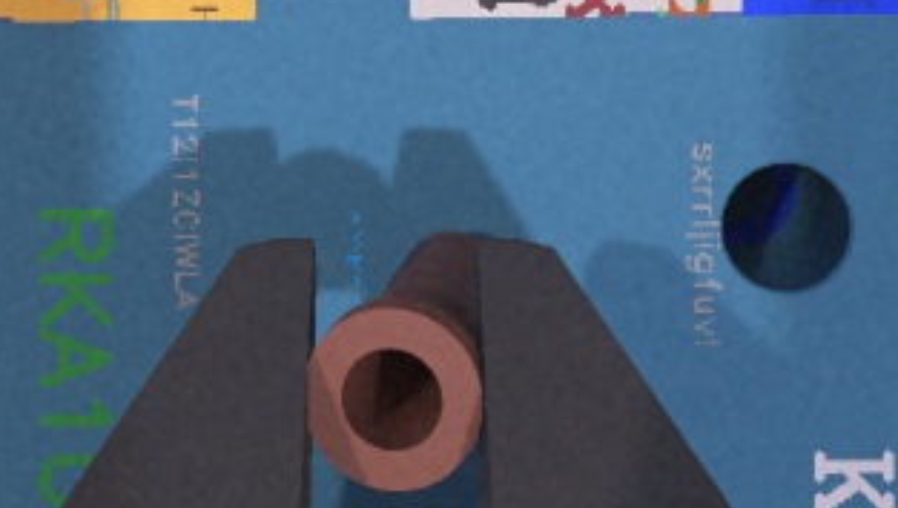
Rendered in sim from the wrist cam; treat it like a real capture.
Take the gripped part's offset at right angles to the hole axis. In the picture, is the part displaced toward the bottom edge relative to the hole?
Yes
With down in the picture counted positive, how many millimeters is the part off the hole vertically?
2.5 mm
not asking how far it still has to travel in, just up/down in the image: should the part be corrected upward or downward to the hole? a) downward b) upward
b
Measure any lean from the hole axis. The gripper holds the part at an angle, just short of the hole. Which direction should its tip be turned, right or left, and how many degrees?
Left, 9 degrees
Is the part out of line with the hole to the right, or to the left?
left
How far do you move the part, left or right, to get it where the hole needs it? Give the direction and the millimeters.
20.1 mm right
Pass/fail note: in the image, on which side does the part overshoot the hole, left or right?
Left
